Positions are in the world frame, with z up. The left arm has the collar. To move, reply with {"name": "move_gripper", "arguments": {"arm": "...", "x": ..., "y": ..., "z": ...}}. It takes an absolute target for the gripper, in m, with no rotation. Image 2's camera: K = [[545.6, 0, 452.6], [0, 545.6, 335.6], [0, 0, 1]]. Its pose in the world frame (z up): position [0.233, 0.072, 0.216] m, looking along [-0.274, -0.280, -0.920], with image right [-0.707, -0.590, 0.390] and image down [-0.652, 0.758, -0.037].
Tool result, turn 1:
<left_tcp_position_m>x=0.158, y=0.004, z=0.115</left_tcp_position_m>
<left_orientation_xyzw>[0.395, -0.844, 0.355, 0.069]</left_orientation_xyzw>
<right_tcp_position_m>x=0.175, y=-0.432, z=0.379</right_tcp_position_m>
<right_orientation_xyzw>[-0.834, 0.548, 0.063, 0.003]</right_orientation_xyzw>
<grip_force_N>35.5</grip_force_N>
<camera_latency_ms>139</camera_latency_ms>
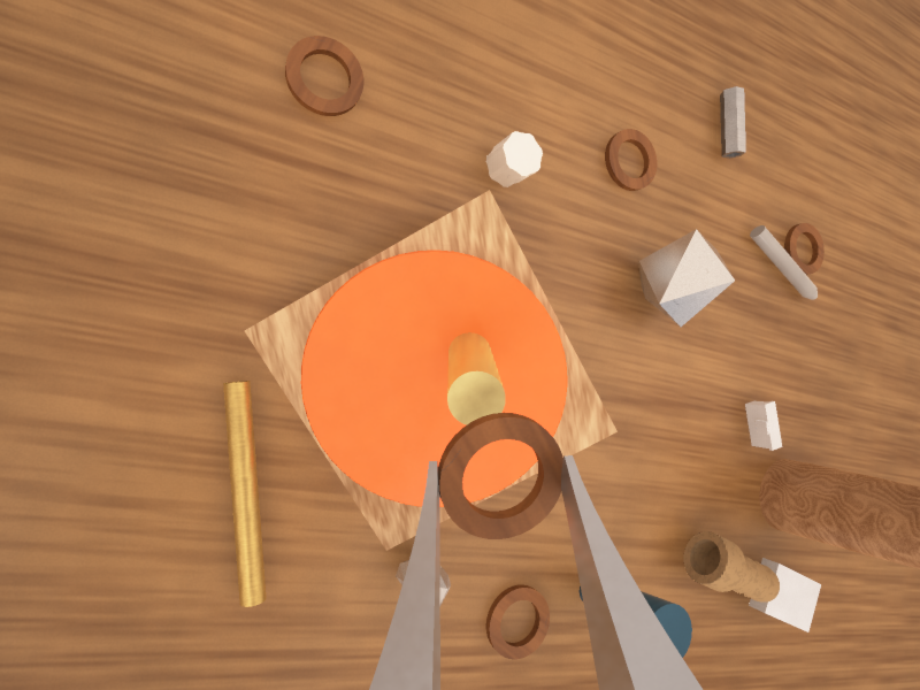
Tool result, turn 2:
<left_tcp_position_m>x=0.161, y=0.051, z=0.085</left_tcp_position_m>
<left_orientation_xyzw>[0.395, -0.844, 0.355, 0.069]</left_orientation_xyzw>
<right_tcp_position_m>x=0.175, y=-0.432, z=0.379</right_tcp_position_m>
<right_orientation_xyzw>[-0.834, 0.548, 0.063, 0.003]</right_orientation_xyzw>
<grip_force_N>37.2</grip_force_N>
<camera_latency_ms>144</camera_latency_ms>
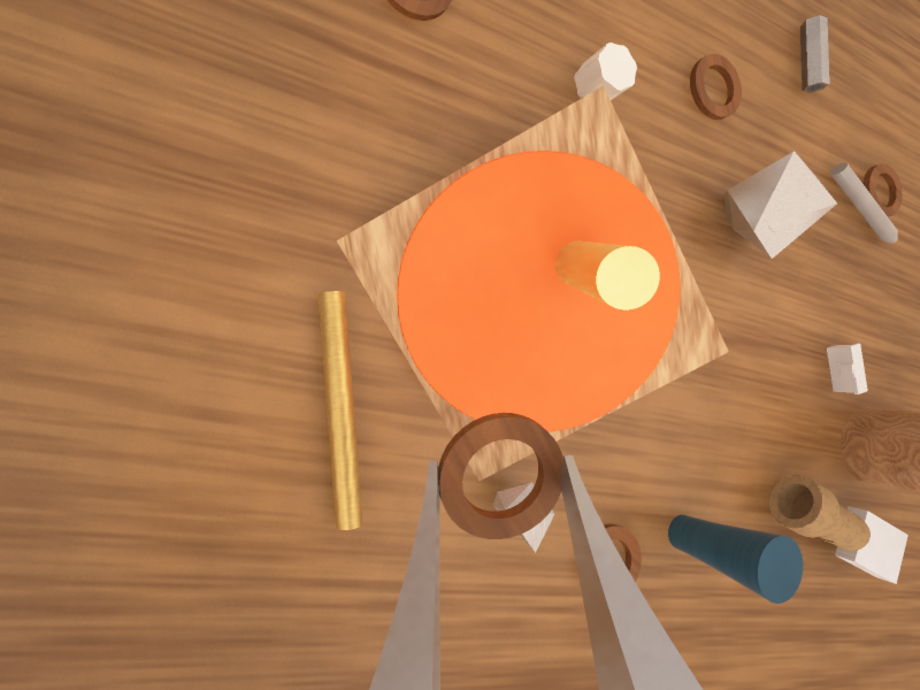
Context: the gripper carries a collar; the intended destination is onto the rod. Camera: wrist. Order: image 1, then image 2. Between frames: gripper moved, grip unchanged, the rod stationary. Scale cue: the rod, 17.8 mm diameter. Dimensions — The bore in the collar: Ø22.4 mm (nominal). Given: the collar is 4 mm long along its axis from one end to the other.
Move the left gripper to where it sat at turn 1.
{"name": "move_gripper", "arguments": {"arm": "left", "x": 0.158, "y": 0.004, "z": 0.115}}
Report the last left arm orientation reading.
[0.395, -0.844, 0.355, 0.069]
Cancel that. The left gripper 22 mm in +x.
{"name": "move_gripper", "arguments": {"arm": "left", "x": 0.183, "y": 0.051, "z": 0.085}}
